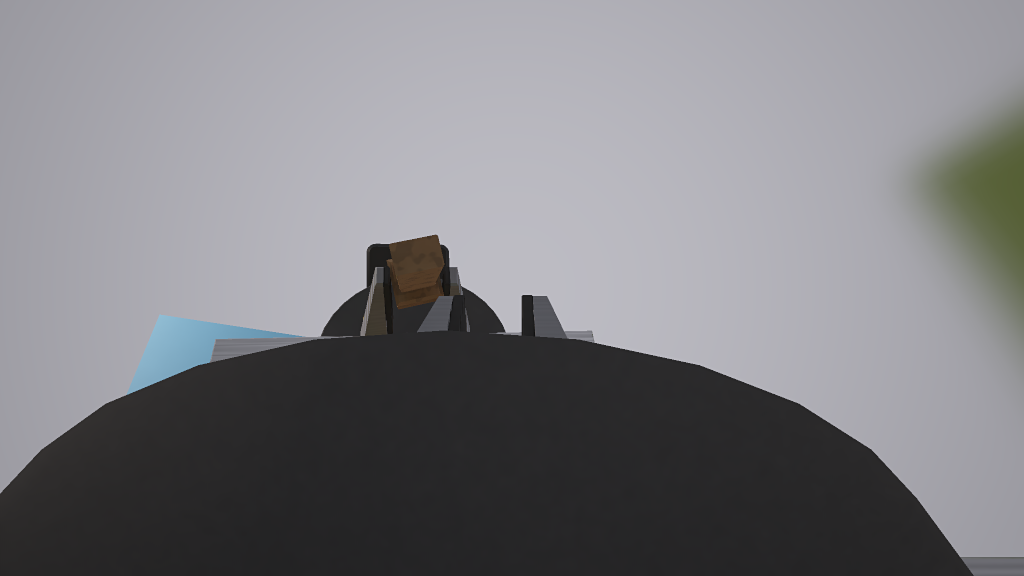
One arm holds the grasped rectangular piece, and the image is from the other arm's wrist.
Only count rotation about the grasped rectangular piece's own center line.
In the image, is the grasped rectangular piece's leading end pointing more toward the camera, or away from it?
toward
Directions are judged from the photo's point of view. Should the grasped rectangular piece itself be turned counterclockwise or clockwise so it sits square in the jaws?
clockwise
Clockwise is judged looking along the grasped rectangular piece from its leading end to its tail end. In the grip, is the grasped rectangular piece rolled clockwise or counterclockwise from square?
counterclockwise
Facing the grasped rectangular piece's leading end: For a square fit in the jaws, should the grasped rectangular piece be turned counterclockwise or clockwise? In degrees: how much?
12.1° clockwise
